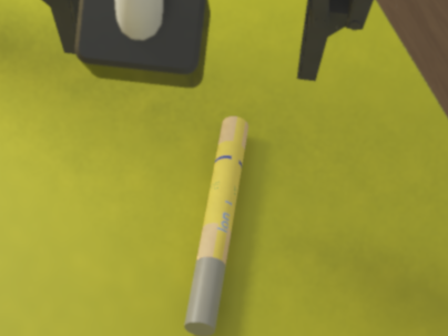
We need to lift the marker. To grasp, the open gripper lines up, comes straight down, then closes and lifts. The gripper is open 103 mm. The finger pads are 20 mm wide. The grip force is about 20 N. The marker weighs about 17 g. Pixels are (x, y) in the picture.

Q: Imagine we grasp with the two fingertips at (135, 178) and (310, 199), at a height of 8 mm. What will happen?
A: It's held firmly, and lifts cleanly.
